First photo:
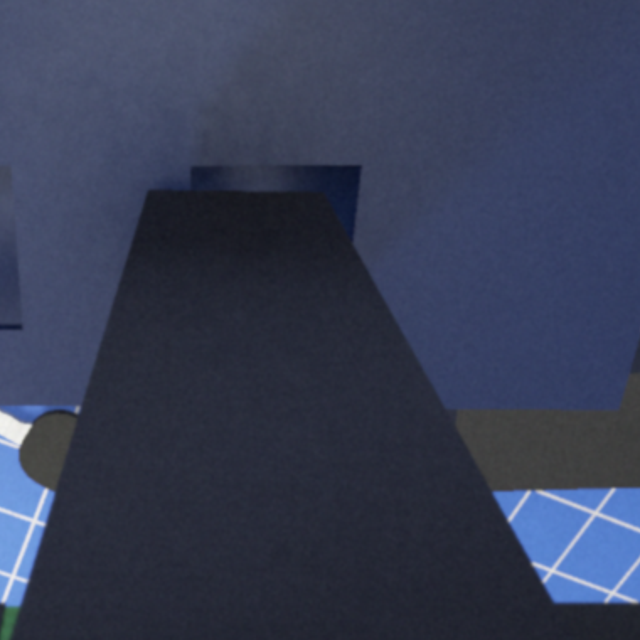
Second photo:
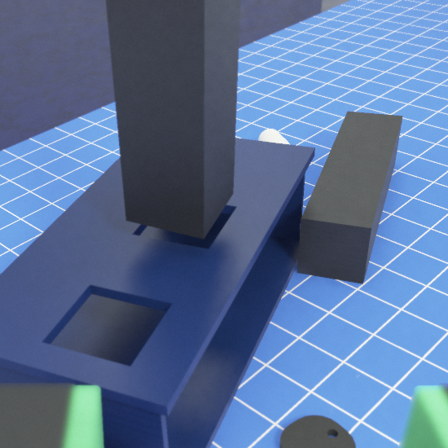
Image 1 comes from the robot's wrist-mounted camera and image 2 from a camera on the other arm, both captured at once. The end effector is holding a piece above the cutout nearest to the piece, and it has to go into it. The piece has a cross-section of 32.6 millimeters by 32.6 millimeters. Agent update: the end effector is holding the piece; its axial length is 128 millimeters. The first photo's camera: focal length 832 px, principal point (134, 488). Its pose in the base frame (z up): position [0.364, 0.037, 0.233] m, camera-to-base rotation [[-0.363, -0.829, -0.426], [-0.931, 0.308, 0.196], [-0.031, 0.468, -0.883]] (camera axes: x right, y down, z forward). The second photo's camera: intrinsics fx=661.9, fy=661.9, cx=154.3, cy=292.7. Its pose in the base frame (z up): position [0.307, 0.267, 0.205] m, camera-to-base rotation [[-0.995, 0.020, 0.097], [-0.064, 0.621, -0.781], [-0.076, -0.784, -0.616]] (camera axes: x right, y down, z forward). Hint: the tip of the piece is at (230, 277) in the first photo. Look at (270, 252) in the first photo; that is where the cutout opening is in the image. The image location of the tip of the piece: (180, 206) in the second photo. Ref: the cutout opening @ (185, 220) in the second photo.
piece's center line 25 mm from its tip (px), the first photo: (233, 320)
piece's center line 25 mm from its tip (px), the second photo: (179, 151)
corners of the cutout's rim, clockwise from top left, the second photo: (165, 194), (237, 206), (208, 249), (132, 234)
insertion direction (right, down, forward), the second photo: [0.08, 0.78, 0.62]
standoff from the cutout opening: 12.0 mm
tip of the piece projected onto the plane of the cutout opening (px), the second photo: (182, 232)
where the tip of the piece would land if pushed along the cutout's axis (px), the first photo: (226, 263)
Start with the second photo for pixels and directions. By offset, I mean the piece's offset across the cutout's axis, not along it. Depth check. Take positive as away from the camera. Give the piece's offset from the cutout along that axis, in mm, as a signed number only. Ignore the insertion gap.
-9.1
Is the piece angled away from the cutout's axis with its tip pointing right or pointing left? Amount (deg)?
2° left
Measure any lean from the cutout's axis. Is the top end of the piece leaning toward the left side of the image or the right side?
Right side
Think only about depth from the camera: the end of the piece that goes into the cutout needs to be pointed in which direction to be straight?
Toward the camera
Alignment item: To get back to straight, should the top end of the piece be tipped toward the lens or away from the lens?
The top end should be tipped 4° away from the lens.
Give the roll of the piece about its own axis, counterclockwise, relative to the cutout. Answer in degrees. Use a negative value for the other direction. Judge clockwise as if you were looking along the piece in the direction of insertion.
0
